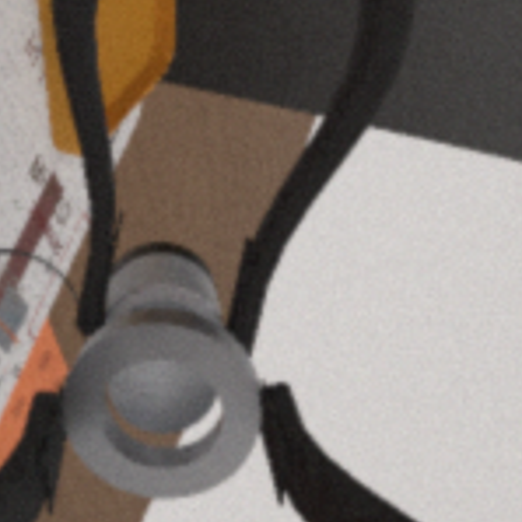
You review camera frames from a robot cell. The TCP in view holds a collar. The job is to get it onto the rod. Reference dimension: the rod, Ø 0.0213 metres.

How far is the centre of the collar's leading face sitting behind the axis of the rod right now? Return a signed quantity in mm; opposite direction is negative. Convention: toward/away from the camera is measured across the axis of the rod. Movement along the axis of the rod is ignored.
1.1
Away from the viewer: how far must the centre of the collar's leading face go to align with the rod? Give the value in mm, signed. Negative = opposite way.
-1.1
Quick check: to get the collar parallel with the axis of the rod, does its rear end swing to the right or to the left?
right
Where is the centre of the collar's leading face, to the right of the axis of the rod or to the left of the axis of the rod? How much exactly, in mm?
right, 0.1 mm
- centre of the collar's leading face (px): [164, 396]
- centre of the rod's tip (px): [163, 386]
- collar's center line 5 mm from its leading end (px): [161, 408]
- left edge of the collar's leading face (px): [71, 394]
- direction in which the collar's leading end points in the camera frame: [0.12, -0.16, 0.98]
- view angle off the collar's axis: 27°
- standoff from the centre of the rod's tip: 2.3 mm
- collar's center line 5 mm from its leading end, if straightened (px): [165, 408]
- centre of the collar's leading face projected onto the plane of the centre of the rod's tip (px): [164, 391]
